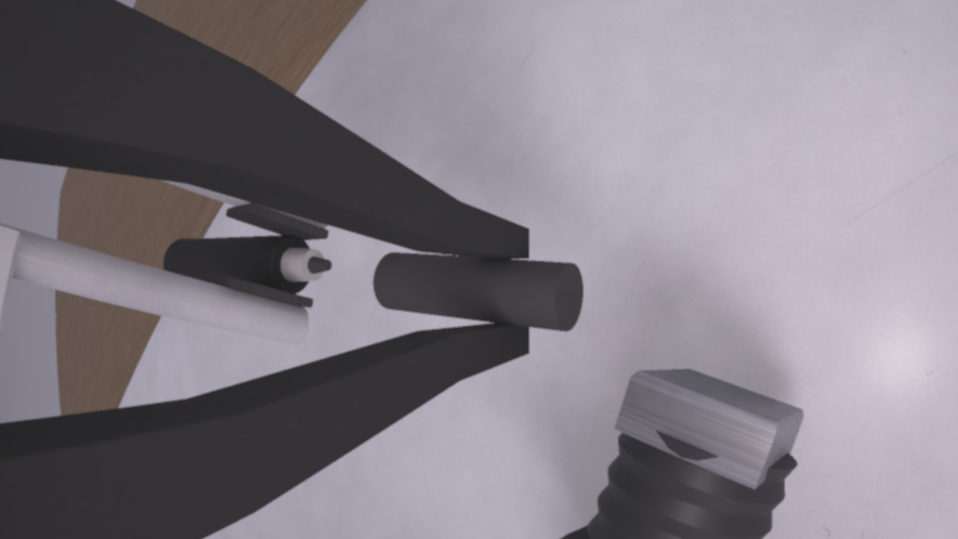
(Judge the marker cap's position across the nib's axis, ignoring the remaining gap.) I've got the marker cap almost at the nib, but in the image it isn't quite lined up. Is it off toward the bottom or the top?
bottom
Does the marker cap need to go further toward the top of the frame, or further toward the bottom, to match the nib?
Further toward the top
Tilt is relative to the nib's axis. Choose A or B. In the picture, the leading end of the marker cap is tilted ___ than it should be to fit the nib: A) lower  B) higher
B
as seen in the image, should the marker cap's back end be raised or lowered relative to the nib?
it should be raised.
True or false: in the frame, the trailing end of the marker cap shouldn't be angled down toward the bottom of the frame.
True
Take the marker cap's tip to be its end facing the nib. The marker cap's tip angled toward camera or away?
away
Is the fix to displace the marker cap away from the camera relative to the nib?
No
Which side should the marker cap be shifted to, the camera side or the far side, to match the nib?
The camera side, 7.1 mm.
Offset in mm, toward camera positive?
-7.1 mm
